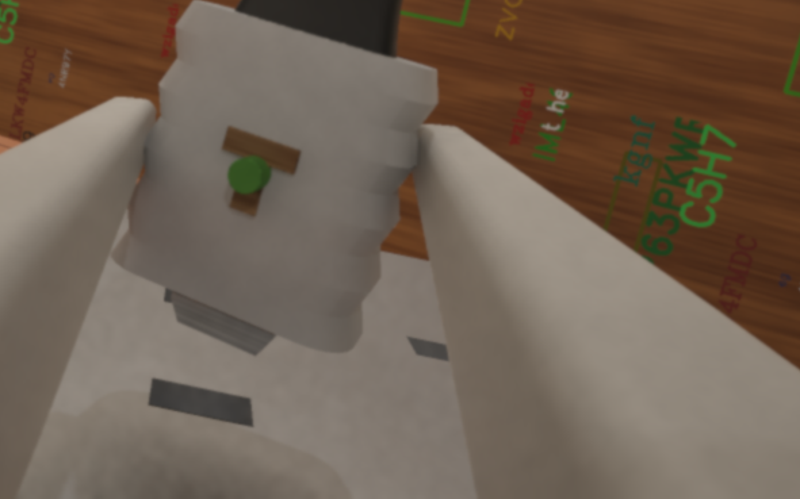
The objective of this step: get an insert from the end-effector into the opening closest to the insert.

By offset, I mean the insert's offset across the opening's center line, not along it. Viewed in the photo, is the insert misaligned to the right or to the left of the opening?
Right

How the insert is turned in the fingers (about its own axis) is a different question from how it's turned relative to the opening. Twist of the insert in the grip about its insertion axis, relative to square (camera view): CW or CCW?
CW

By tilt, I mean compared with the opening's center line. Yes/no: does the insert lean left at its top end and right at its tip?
no

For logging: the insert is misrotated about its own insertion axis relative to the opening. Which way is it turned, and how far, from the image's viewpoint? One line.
clockwise 20 degrees

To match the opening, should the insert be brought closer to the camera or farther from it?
Farther

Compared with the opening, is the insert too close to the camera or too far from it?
Too close

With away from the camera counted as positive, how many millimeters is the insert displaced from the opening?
-5.8 mm
